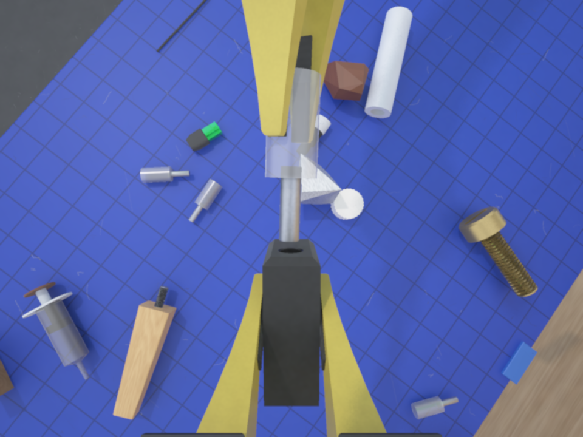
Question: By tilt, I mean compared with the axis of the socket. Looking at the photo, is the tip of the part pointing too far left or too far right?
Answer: It's pointing too far left.
